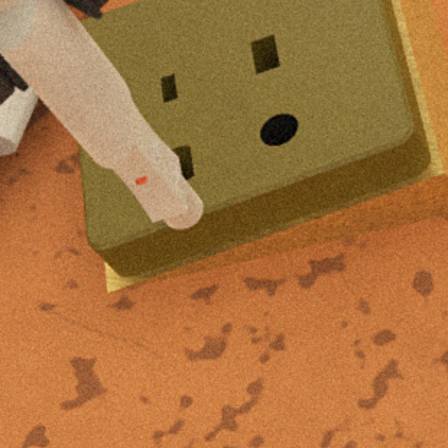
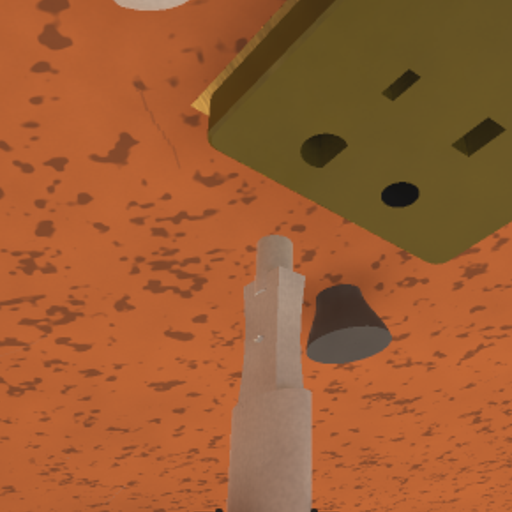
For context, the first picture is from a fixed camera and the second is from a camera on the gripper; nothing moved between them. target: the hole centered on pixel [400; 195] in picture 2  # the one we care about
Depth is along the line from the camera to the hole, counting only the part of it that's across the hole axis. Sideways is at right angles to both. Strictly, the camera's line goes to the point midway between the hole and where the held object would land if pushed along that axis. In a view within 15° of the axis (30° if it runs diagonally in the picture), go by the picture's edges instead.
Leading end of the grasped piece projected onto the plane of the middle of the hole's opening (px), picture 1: (206, 238)
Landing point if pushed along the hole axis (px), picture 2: (274, 210)
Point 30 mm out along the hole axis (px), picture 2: (419, 334)
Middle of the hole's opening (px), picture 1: (279, 129)
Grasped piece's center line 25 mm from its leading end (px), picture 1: (120, 134)
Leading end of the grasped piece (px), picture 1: (184, 212)
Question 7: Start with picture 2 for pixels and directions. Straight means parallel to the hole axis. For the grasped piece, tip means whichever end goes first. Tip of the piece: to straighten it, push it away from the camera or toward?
Away
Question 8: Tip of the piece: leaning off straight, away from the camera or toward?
Toward
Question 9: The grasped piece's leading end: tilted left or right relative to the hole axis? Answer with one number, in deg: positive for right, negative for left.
2
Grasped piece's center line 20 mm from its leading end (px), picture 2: (272, 345)
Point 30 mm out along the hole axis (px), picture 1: (202, 17)
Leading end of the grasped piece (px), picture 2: (275, 243)
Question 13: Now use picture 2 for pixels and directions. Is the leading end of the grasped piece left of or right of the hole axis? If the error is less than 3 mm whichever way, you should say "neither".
Left
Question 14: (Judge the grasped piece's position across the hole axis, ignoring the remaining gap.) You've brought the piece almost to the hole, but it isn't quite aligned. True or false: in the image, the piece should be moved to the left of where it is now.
False
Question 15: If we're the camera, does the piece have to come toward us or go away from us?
toward us
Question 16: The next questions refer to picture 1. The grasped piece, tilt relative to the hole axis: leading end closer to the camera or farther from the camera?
Farther
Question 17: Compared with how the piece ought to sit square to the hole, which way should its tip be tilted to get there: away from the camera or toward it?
Toward it
